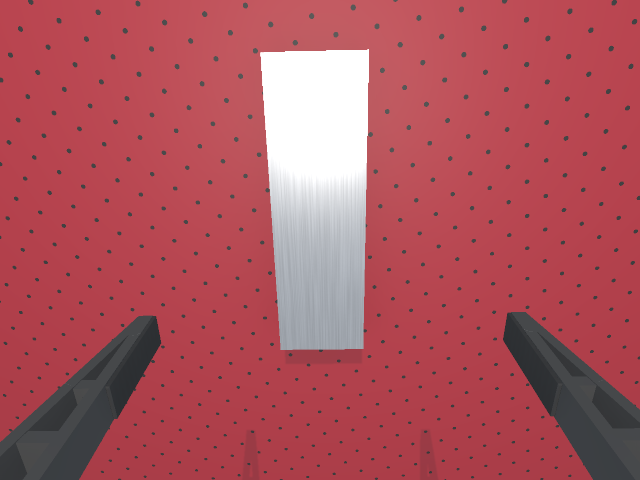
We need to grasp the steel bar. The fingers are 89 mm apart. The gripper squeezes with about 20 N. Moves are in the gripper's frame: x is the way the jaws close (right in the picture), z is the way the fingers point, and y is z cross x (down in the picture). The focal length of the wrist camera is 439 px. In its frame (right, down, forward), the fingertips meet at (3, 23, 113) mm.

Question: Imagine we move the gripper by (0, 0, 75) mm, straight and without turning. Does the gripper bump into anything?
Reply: No

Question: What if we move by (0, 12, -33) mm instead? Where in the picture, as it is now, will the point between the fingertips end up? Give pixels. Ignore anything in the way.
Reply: (332, 476)
